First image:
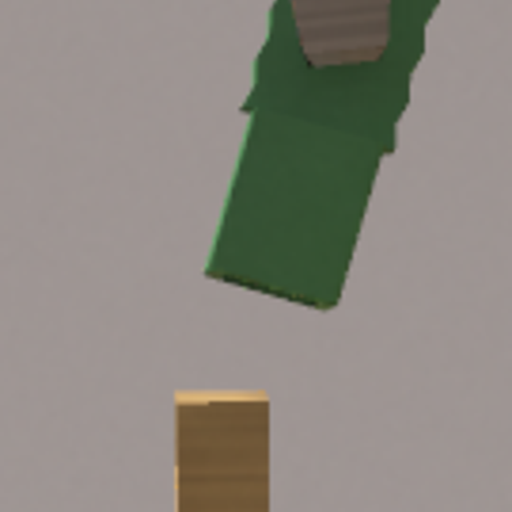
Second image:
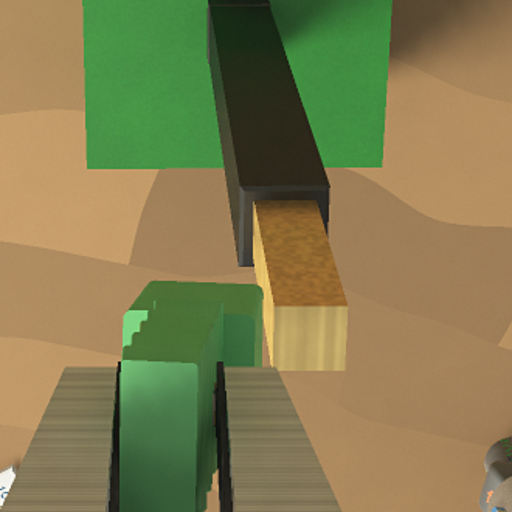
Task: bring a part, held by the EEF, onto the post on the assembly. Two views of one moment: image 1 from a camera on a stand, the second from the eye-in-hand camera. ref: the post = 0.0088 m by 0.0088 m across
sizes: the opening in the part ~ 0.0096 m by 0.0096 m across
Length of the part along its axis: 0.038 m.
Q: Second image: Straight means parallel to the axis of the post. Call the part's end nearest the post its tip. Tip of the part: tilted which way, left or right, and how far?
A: 5° to the right
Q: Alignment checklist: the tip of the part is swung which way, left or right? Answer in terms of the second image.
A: right
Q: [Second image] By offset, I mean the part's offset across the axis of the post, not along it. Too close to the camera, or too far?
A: Too close.
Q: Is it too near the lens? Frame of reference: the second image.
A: Yes
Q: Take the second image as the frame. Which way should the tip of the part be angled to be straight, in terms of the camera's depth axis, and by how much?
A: Toward the camera, 18°
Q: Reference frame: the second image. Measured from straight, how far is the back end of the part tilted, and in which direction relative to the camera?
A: 18°, toward the camera
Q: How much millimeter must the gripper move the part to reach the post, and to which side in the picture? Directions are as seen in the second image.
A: 12.2 mm to the right
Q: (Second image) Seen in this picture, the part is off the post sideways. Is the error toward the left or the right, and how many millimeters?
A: Toward the left, 12.2 mm
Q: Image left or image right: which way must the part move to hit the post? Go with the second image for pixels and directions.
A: Image right
